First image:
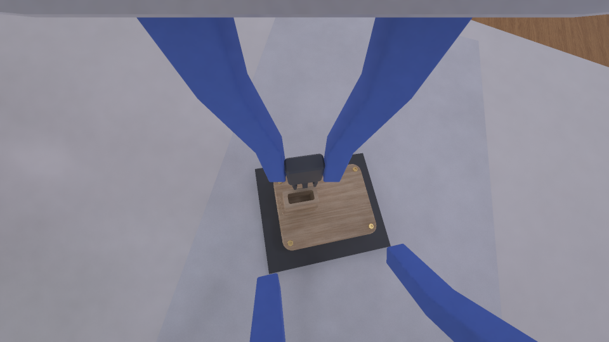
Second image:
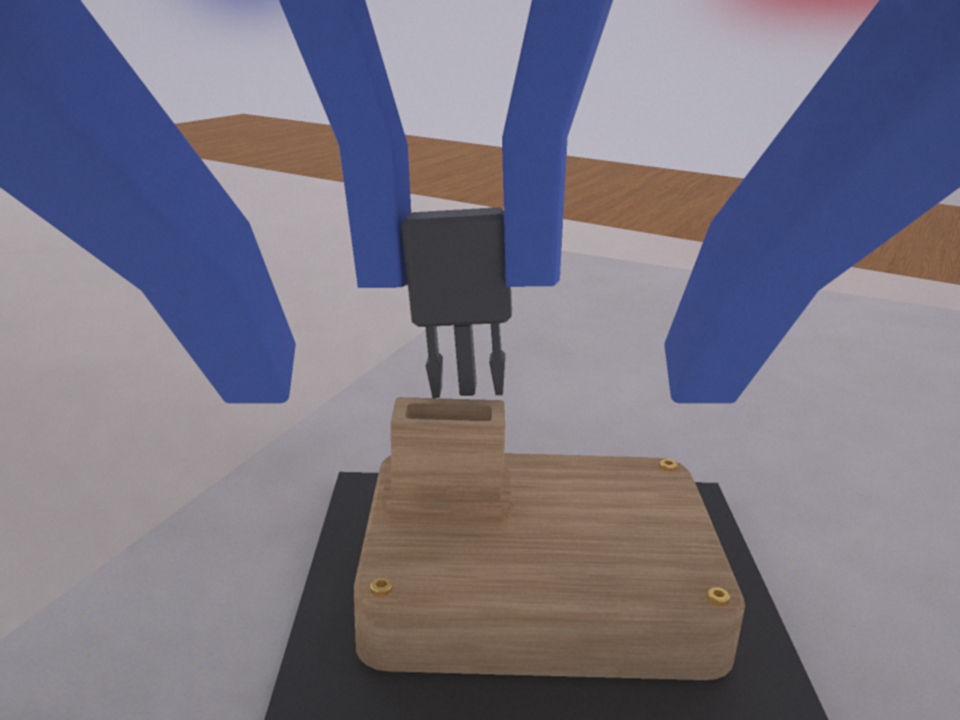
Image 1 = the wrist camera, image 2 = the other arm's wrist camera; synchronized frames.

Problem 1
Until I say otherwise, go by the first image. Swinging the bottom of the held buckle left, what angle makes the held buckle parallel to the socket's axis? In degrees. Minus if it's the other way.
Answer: 6
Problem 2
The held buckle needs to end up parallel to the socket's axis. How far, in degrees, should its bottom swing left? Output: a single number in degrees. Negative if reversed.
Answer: 6
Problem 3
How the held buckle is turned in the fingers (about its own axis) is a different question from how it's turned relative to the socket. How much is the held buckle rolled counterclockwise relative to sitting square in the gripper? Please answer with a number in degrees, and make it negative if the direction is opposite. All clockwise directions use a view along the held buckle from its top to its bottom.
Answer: 9
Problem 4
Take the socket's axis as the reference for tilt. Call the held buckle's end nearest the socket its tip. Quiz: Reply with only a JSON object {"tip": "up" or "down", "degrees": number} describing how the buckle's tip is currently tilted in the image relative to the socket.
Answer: {"tip": "down", "degrees": 2}
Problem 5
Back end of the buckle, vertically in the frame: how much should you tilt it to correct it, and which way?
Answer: 2°, down
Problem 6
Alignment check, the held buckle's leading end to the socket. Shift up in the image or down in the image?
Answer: down
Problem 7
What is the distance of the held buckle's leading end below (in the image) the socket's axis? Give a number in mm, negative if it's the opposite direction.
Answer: -8.7
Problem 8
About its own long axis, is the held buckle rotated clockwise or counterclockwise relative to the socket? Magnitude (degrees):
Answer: clockwise, 3°
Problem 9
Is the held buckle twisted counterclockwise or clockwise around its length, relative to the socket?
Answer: clockwise
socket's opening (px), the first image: (301, 196)
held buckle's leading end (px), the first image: (304, 184)
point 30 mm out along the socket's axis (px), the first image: (306, 186)
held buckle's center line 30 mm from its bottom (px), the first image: (304, 169)
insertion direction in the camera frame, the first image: [-0.11, 0.31, 0.94]
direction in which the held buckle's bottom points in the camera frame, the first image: [0.00, 0.34, 0.94]
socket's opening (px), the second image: (449, 412)
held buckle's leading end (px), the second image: (468, 391)
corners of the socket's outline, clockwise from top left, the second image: (407, 403), (491, 405), (491, 421), (404, 418)
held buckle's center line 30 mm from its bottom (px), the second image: (457, 257)
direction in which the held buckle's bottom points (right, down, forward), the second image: [0.07, 0.93, 0.36]
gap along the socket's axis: 1.1 mm
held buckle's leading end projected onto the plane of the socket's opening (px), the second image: (468, 395)
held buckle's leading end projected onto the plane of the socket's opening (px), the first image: (304, 184)
